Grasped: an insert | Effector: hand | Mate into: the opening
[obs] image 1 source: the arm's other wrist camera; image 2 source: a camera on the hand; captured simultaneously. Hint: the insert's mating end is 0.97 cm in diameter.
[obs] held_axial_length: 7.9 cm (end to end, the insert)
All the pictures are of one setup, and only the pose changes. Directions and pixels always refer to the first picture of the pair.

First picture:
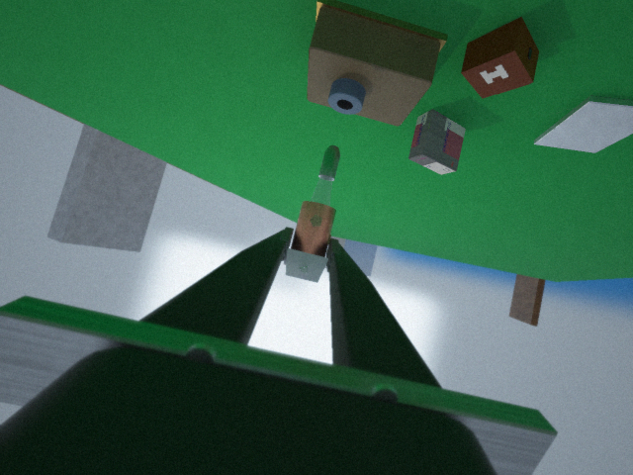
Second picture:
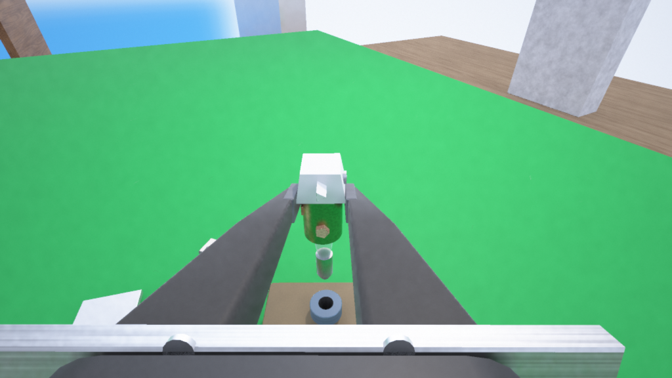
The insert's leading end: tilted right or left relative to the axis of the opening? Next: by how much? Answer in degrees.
0°

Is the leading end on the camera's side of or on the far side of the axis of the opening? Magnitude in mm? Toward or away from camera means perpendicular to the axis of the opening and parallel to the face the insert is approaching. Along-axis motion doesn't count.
0 mm

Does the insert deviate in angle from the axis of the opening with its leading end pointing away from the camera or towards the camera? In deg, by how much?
0°
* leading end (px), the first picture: [334, 147]

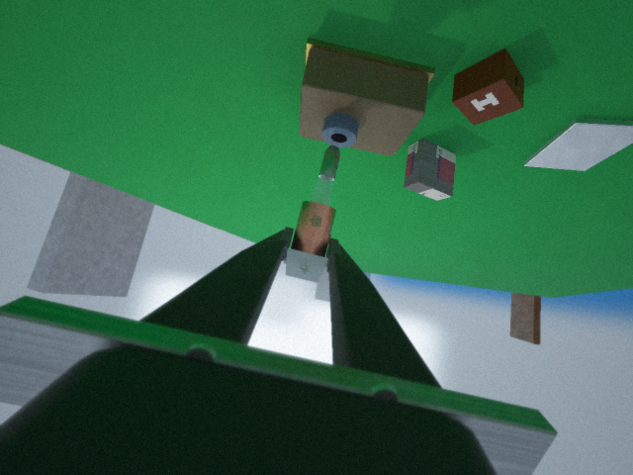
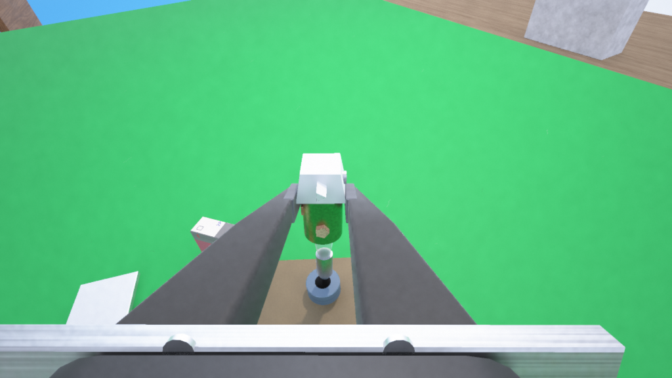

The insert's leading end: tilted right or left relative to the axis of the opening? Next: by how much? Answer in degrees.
right, 4°

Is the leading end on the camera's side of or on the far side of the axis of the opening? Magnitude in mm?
0 mm

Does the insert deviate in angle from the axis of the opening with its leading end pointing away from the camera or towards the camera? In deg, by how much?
towards, 7°
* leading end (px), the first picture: [334, 147]

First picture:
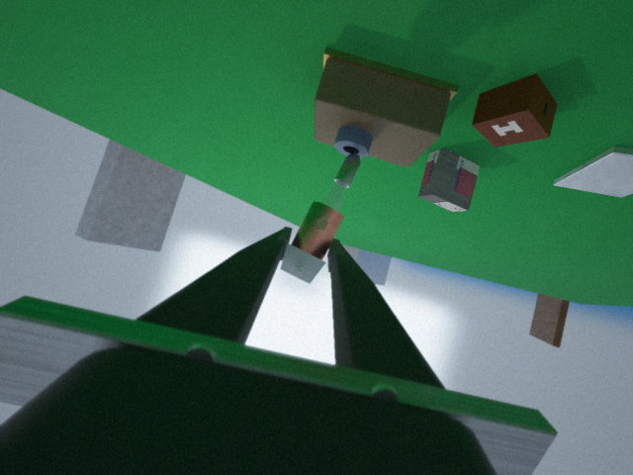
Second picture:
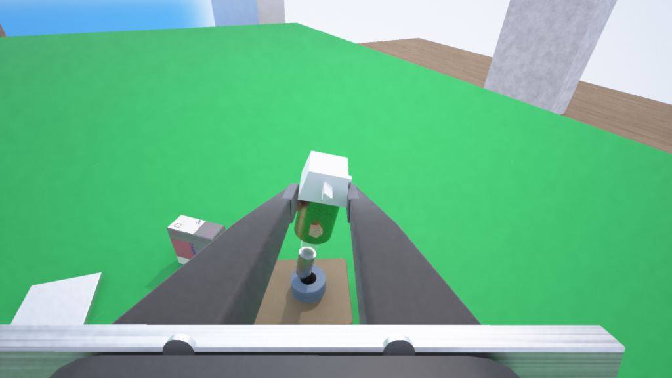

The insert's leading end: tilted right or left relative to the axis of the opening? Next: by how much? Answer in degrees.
right, 11°

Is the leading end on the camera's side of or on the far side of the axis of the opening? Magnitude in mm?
far side, 1 mm

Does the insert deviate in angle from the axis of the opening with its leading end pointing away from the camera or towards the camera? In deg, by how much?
away, 1°
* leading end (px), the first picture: [355, 155]
